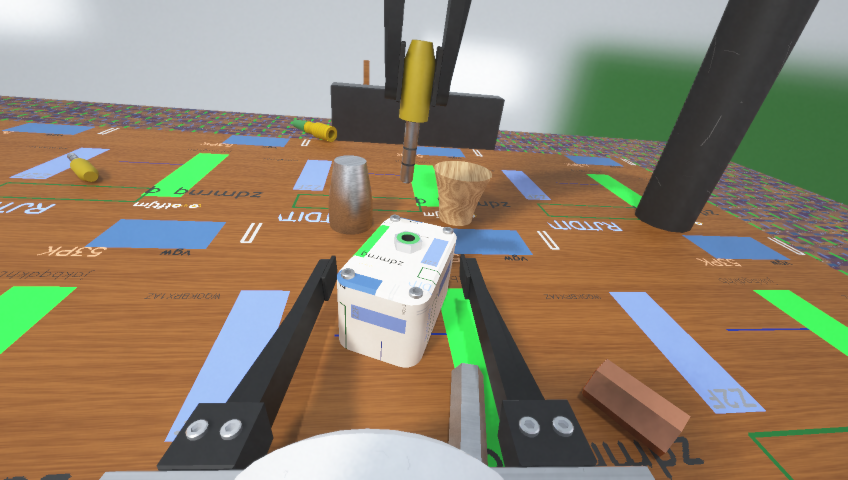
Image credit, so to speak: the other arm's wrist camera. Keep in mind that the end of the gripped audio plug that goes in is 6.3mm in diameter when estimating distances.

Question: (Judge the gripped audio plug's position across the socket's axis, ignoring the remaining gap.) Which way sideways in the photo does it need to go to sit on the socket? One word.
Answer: right

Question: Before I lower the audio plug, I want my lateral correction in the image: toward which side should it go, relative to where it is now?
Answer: The right.

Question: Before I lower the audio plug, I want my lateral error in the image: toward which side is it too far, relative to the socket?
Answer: The left.

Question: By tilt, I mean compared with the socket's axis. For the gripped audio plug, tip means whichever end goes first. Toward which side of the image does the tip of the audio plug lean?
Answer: Left

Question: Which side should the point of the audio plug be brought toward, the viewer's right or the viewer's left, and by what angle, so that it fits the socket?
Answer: The viewer's right, 2°

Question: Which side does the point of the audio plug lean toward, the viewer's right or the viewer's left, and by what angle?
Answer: The viewer's left, 2°

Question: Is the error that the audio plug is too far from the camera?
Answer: Yes

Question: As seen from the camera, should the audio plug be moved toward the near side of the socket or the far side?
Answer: near

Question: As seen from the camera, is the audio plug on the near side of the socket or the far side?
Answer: far
